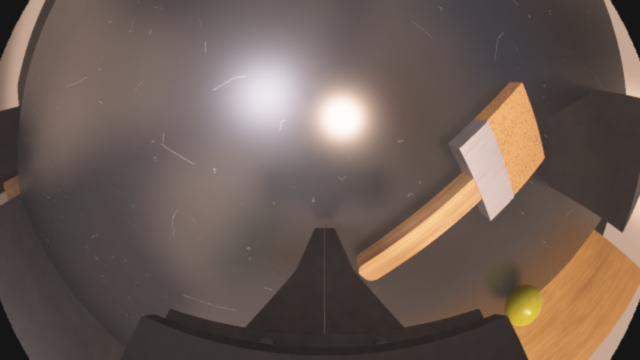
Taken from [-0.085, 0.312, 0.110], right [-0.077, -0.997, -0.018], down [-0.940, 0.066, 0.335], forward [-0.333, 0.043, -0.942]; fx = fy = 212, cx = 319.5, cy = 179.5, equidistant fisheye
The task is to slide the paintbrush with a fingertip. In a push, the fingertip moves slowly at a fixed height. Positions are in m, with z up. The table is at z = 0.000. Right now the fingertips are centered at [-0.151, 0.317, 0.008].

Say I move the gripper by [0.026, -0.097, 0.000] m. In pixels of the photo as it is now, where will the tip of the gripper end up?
[478, 176]

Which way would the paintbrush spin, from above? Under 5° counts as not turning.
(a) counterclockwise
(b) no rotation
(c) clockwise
b

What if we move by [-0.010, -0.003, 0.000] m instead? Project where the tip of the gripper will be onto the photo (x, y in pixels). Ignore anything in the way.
[331, 244]

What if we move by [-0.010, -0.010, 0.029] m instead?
[346, 277]
